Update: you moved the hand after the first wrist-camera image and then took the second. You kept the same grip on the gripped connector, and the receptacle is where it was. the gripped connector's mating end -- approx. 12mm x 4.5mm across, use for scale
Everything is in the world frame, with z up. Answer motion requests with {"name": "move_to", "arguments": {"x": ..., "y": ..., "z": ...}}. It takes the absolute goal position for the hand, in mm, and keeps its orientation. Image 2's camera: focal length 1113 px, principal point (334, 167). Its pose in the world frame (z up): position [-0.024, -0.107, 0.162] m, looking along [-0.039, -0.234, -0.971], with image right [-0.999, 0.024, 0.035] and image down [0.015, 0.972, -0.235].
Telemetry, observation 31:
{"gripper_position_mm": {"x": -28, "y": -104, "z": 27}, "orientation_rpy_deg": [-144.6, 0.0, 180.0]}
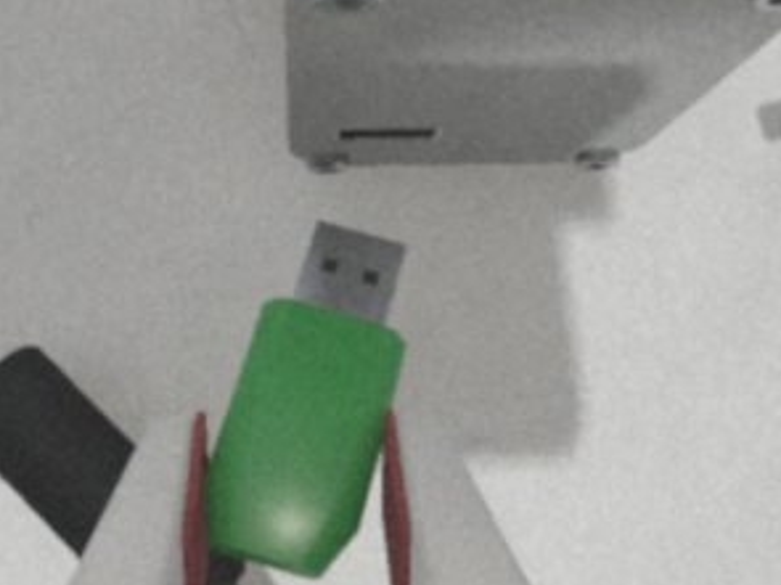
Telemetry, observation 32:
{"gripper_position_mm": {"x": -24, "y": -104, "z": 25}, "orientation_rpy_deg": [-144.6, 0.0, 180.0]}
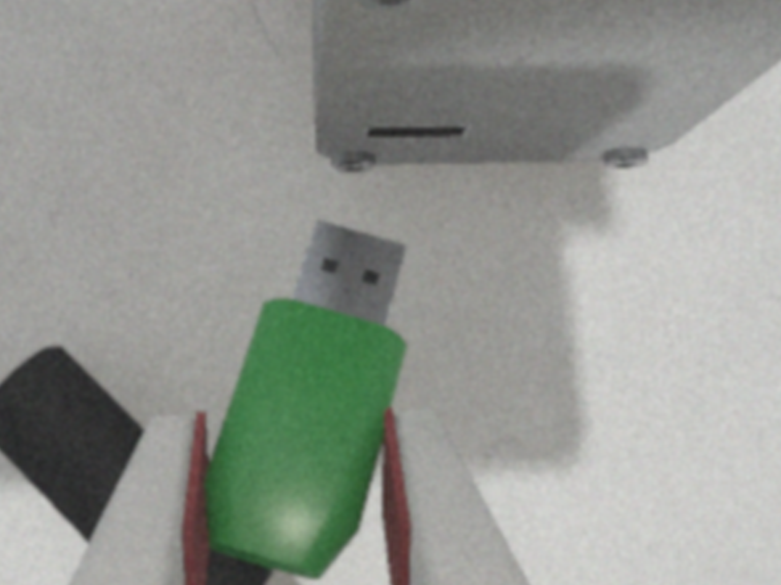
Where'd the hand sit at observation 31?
{"x": -28, "y": -104, "z": 27}

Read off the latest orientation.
[-144.6, 0.0, 180.0]
